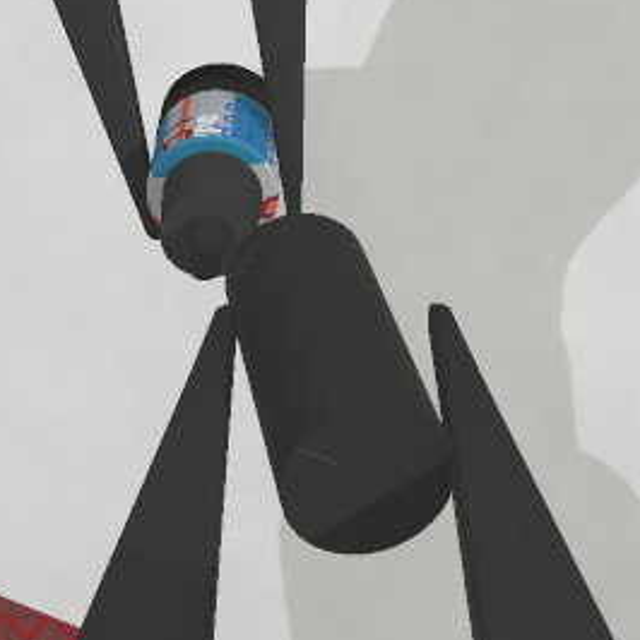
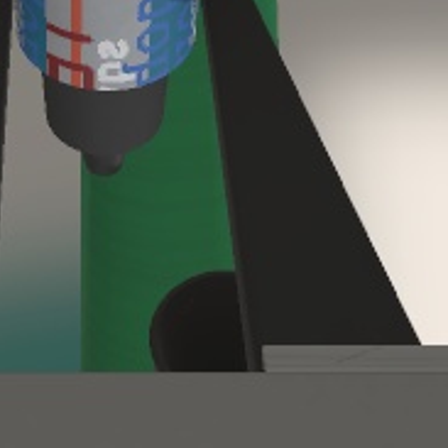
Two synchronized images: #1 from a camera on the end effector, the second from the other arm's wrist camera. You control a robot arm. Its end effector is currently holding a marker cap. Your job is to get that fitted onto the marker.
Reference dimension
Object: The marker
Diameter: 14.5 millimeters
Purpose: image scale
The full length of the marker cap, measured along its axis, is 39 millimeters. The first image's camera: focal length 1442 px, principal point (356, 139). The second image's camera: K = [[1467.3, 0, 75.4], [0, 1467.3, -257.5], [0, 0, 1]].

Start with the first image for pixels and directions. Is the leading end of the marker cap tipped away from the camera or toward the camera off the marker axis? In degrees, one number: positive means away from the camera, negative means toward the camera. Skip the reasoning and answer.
1
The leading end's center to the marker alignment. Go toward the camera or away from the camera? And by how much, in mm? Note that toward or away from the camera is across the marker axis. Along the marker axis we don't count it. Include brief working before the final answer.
The first image: leading end at (296, 275), marker at (203, 266)
The second image: leading end at (220, 330), marker at (103, 161)
Let g be the gap along the axis, d the offset away from the first image's camera, and s the offset to the right in the first image
s ≈ 11.4 mm
In the first image it looks -0.2 mm out along the axis: 0.51 g + 0.86 d - 0.05 s = -0.2
In the second image it looks 18.5 mm out along the axis: 0.67 g - 0.72 d - 0.19 s = 18.5
Solving: g = 19.1 mm, d = -10.9 mm
Answer: away, 10.9 mm
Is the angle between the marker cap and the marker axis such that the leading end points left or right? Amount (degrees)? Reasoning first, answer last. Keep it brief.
Leading end at (296, 275)
30 mm back along its center line: (349, 427)
If it were straight, that would be at (294, 433)
The difference has a component of 54.7 px right
At about 10.17 px/mm, that's 54.7 / 10.17 = 5.4 mm
Its tail end leans asin(5.4 / 30) = 10° that way, so its leading end points left
Answer: left, 10°
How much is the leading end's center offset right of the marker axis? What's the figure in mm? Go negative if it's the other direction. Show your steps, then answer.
Leading end at (296, 275), marker at (203, 266)
Gap along the axis ≈ 19.1 mm
Pushed straight on, it lands at (296, 199)
Its miss has a component of 88.0 px right
Scale that way ≈ 7.71 px/mm
Offset = 88.0 / 7.71 = 11.4 mm
Answer: 11.4
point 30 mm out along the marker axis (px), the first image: (187, 402)
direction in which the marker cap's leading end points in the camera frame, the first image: [-0.21, -0.42, 0.88]
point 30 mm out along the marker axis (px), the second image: (101, 330)
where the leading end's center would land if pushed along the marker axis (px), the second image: (229, 218)
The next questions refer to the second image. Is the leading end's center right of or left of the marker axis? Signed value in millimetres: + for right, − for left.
14.2
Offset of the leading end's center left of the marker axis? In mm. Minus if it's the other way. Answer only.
-14.2
